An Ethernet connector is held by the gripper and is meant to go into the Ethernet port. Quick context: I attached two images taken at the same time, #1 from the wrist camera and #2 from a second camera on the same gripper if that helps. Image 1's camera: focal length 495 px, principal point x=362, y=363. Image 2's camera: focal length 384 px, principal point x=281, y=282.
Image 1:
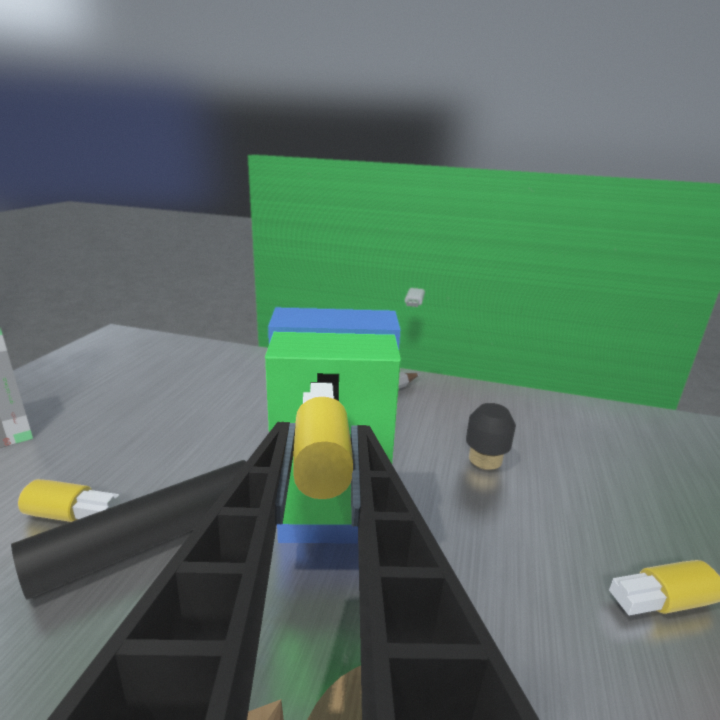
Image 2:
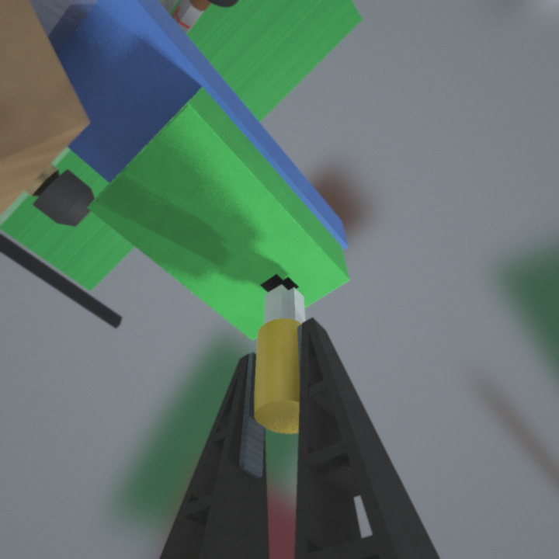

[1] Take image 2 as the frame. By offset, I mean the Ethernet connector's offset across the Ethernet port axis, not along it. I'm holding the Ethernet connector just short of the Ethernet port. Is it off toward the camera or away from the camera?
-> It's off toward the camera.
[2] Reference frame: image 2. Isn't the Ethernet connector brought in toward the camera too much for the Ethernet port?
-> Yes
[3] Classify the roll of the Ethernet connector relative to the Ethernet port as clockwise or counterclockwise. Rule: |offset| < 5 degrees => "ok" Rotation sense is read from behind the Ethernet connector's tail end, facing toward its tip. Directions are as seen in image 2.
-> ok
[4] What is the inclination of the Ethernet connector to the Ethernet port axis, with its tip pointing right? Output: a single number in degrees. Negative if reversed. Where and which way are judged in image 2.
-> 0
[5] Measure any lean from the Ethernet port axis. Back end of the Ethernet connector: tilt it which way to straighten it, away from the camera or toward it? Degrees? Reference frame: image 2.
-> Toward the camera, 6°
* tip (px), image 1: x=320, y=399
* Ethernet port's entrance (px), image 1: x=328, y=389
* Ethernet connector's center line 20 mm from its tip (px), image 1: x=321, y=430
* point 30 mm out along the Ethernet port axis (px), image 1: x=324, y=442
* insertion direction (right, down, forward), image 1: [-0.03, -0.43, 0.90]
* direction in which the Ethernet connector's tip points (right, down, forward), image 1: [-0.09, -0.36, 0.93]
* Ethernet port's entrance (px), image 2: x=280, y=290
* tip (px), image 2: x=284, y=299
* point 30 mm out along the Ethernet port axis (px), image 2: x=279, y=359
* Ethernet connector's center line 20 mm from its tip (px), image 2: x=285, y=350
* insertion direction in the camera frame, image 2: [0.00, -0.60, 0.80]
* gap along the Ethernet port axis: 6.2 mm
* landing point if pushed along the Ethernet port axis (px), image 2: x=284, y=287
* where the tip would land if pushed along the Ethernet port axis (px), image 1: x=321, y=390
